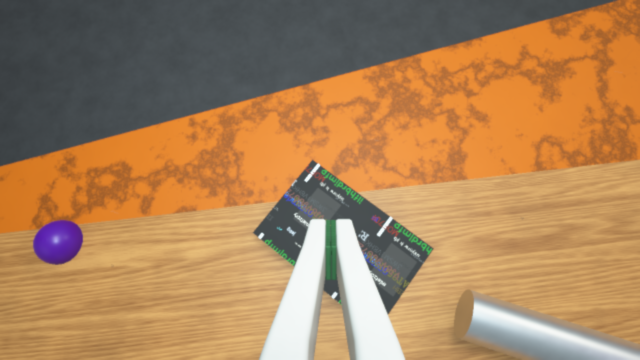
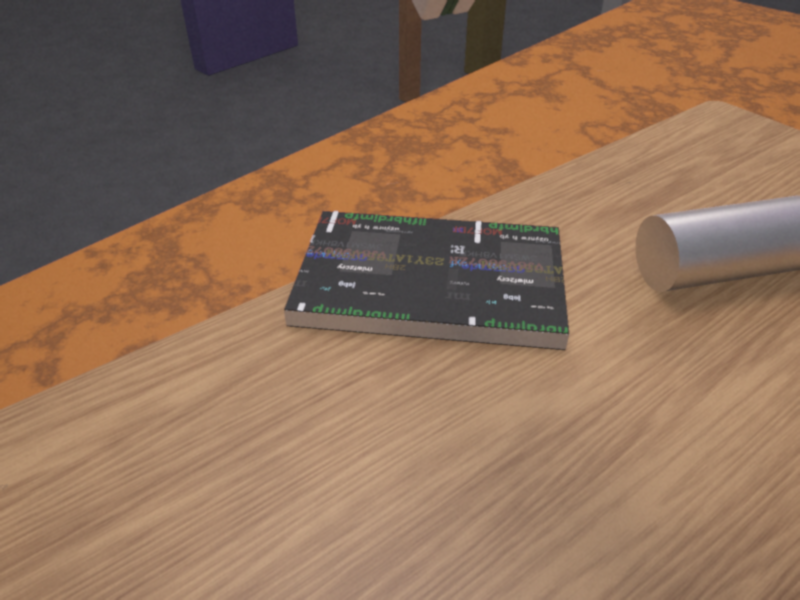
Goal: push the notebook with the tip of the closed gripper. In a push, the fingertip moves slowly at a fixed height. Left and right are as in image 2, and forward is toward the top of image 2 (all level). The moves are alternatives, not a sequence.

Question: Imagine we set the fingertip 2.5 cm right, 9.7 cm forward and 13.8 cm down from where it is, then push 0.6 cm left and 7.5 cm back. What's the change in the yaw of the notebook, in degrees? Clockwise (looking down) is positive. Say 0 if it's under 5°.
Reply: 21

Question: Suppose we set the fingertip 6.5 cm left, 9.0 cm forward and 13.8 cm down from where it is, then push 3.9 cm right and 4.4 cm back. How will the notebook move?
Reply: It slides, and turns counterclockwise by about 5° (seen from above).

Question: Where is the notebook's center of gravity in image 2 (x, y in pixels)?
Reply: [431, 273]

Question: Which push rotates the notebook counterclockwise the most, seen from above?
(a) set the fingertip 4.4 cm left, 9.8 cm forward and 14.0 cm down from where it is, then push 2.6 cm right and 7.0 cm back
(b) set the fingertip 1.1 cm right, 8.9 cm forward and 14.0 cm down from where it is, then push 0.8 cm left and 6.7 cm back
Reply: (a)

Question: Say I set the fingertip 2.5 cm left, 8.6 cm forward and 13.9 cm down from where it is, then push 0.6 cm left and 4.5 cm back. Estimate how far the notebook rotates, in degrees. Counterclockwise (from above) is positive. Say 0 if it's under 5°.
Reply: 20

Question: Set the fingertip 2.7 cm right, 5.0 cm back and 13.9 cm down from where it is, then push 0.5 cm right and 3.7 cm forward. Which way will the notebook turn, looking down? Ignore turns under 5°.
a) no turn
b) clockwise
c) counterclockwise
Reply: c
